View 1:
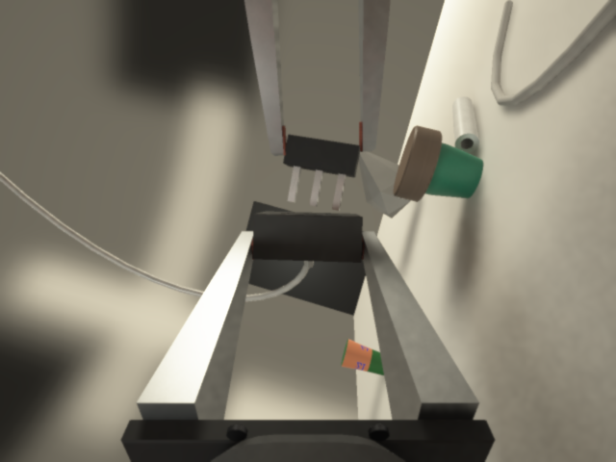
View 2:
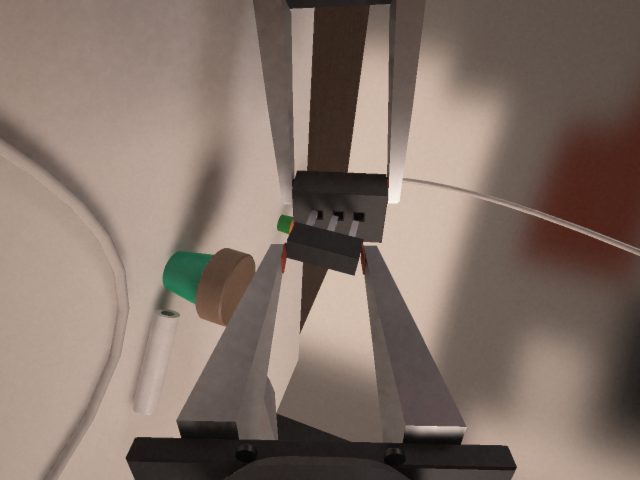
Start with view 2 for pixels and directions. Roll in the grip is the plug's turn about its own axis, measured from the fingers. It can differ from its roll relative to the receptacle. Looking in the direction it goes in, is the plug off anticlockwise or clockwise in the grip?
clockwise
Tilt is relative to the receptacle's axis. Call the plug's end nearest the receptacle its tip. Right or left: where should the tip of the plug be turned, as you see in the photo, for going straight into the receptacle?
left
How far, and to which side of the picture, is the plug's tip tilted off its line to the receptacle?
9° to the right
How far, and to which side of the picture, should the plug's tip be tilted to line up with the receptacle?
9° to the left
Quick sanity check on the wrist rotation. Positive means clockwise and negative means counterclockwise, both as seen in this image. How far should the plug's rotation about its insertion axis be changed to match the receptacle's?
-7°
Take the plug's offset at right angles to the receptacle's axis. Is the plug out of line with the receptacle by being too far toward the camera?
Yes
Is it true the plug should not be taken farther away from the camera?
No
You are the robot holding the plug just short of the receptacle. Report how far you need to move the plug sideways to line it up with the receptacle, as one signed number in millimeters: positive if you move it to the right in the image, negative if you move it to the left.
+1.7 mm
